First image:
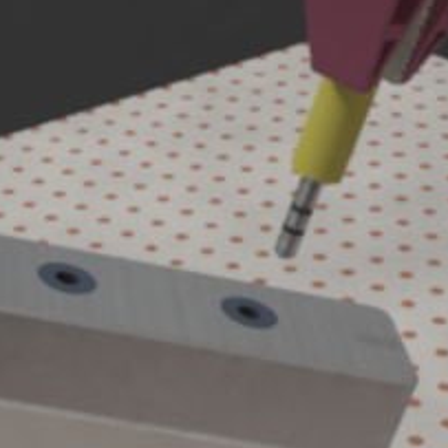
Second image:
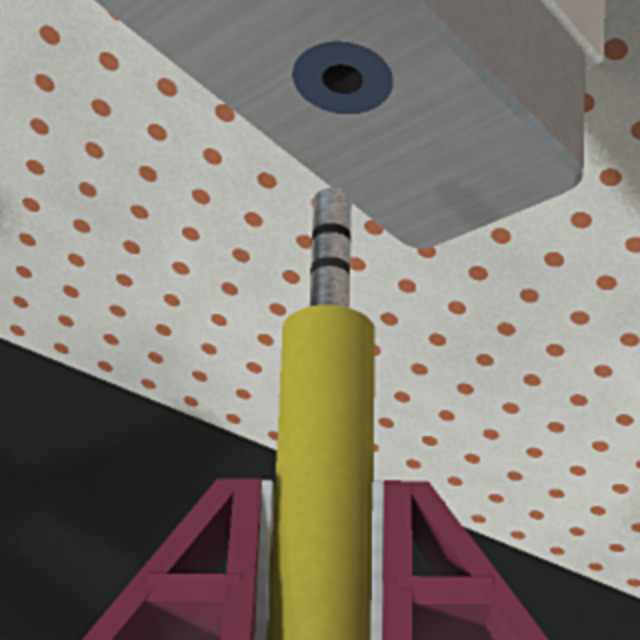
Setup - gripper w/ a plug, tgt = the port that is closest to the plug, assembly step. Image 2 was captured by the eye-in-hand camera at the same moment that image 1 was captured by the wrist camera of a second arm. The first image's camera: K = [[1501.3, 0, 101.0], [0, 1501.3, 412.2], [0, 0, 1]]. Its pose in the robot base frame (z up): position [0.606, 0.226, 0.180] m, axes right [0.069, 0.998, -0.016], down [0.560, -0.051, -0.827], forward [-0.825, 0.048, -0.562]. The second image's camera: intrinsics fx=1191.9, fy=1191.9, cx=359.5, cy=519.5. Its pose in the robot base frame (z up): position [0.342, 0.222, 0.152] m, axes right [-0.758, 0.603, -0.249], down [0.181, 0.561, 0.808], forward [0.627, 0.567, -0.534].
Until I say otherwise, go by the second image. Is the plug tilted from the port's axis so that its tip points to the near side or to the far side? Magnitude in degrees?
0°
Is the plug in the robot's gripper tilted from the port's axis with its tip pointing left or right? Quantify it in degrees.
left, 4°
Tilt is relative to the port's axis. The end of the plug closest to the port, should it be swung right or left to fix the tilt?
It should be swung right.
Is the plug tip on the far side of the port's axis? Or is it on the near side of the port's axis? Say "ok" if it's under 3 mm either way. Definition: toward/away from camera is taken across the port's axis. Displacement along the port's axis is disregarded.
ok
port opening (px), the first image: (248, 312)
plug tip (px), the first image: (283, 255)
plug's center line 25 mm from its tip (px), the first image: (342, 102)
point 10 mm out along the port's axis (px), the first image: (268, 257)
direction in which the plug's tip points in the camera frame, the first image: [-0.28, 0.83, 0.48]
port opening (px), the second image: (342, 79)
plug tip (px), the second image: (332, 195)
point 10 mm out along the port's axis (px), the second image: (332, 167)
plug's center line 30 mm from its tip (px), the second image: (324, 500)
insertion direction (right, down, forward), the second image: [0.08, -0.93, 0.37]
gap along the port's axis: 11.4 mm
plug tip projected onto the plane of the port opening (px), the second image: (343, 96)
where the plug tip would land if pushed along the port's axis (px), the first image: (260, 319)
